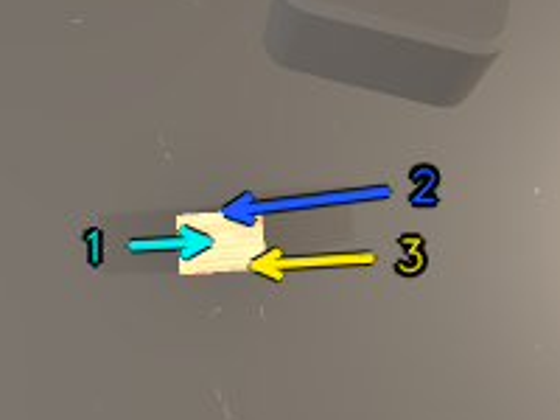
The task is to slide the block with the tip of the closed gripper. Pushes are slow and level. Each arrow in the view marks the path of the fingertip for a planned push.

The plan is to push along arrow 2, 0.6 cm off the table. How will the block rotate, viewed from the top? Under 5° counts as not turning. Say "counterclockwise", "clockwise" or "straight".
counterclockwise
